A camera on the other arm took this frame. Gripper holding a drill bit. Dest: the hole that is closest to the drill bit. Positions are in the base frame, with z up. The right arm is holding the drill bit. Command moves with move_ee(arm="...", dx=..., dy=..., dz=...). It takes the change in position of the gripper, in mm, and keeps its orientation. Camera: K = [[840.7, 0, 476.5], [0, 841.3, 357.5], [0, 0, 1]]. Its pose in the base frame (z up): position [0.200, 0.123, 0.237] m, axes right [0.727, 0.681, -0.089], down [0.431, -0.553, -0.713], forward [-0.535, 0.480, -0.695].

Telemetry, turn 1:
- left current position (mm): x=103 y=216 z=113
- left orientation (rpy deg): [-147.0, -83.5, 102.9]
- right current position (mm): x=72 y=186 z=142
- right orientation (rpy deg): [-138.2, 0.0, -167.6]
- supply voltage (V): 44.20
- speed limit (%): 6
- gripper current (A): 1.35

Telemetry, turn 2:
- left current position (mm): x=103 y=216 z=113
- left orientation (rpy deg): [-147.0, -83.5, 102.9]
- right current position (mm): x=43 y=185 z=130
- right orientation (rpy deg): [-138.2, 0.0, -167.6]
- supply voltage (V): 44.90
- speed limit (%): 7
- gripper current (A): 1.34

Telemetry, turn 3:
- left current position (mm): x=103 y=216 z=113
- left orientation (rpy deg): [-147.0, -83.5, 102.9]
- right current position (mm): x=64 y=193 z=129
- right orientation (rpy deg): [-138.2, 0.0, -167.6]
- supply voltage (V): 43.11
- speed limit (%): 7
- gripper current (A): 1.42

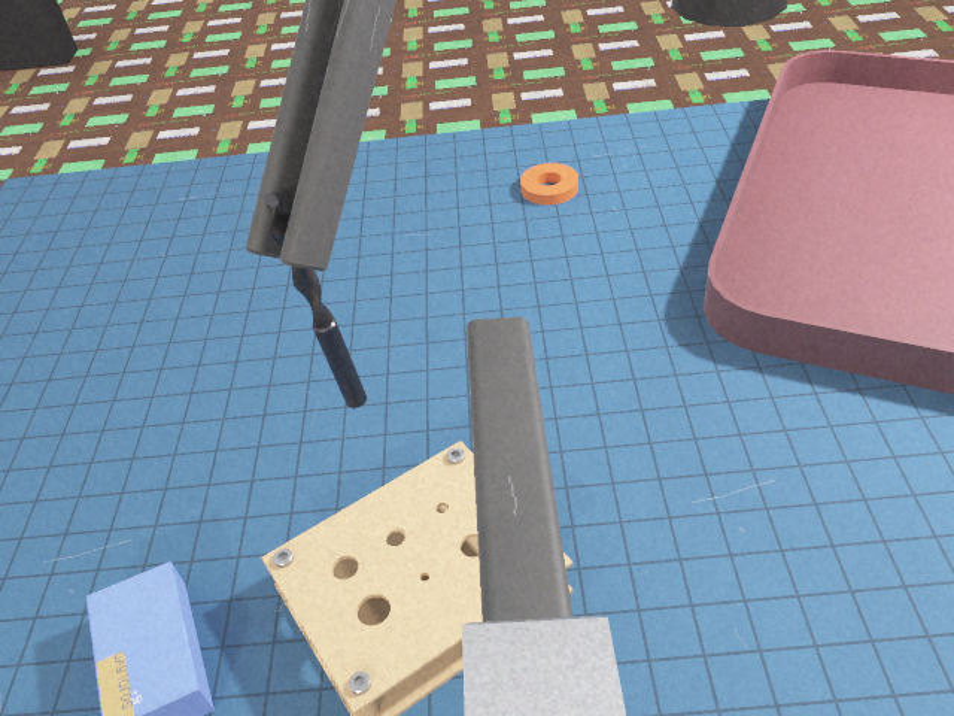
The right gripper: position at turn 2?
x=43 y=185 z=130

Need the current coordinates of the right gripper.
x=64 y=193 z=129

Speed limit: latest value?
7%

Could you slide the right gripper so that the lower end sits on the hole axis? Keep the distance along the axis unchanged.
move_ee(arm="right", dx=0, dy=0, dz=0)

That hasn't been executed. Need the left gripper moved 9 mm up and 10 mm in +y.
move_ee(arm="left", dx=0, dy=10, dz=9)
